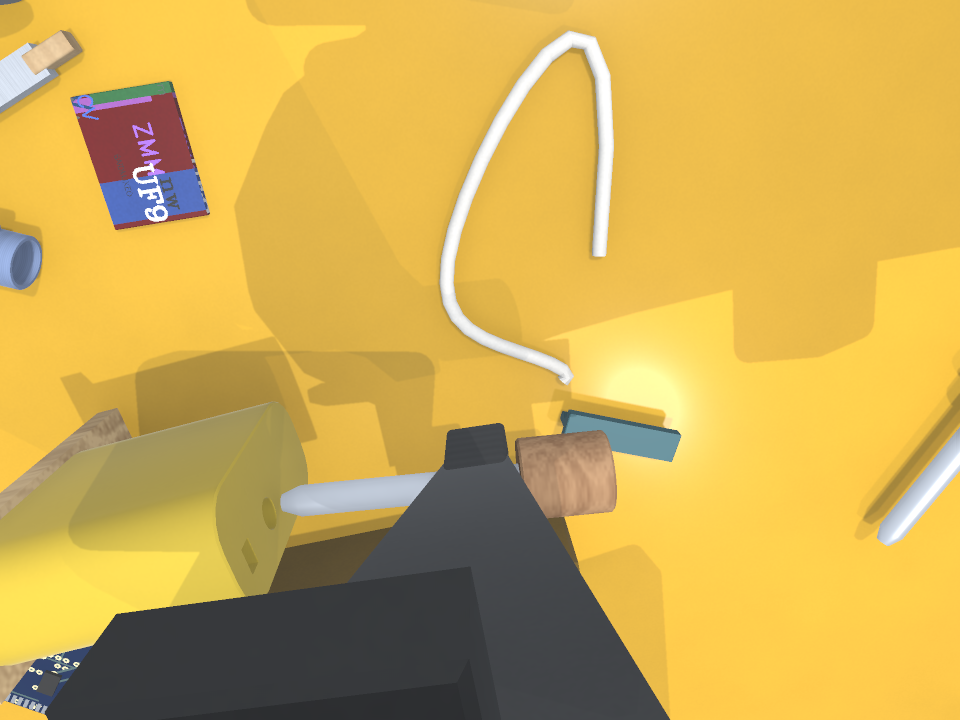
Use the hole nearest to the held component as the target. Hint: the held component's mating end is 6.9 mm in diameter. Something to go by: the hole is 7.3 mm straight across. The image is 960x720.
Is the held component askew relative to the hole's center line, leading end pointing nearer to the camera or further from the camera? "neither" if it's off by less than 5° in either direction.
neither
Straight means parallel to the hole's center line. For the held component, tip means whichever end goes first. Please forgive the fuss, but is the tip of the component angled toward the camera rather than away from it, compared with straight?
Yes
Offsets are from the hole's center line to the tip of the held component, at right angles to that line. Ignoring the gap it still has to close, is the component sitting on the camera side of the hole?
No
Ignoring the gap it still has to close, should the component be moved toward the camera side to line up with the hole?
Yes
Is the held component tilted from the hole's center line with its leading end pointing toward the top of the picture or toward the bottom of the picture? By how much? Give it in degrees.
Up, 8°
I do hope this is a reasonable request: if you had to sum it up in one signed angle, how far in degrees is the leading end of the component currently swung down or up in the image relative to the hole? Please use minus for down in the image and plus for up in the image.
+8°
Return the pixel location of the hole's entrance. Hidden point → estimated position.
[269, 513]
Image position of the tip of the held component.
[283, 502]
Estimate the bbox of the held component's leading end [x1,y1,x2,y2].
[280, 493, 285, 511]
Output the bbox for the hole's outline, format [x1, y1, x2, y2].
[262, 496, 276, 529]
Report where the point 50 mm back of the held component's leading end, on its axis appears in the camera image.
[505, 480]
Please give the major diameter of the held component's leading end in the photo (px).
17 px
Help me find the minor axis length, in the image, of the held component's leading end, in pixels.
5 px
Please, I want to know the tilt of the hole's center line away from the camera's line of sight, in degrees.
68°
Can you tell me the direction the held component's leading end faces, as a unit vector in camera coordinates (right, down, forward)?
[-1.00, 0.10, -0.01]
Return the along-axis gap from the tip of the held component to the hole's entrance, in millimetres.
2 mm
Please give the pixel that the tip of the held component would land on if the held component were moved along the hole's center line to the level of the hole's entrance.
[272, 505]
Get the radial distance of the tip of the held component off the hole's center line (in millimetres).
3 mm
